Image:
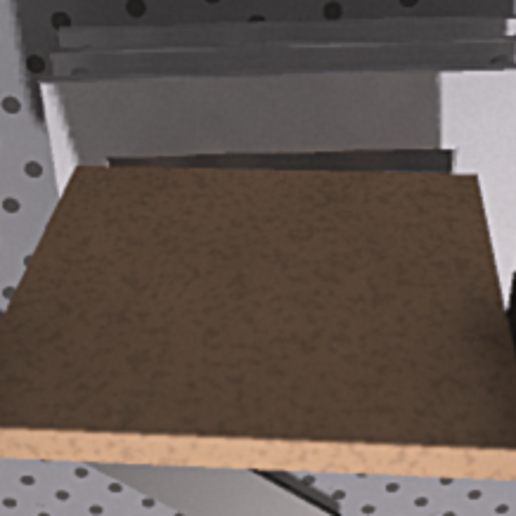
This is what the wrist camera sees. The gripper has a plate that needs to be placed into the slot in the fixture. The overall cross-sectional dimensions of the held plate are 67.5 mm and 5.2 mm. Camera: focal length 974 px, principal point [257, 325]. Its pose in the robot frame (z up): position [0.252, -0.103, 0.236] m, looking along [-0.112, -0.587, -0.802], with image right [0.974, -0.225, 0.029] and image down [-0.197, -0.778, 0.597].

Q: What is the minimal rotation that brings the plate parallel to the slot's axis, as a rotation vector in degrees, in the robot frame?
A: [1, 6, 0]

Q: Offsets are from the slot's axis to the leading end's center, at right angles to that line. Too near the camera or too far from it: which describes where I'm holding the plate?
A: Too near the camera.

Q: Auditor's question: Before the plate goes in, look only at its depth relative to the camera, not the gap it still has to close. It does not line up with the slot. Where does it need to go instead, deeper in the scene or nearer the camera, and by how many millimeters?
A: Deeper in the scene, 11.0 mm

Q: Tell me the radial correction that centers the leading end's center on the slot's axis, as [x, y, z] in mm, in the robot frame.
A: [0.1, -11.1, 0.0]
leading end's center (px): [273, 182]
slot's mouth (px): [280, 168]
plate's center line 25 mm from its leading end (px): [262, 264]
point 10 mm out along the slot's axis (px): [283, 192]
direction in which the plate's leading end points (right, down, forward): [0.08, -0.60, 0.79]
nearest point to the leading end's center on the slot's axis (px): [287, 237]
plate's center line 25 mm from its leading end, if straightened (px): [280, 263]
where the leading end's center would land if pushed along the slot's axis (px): [268, 117]
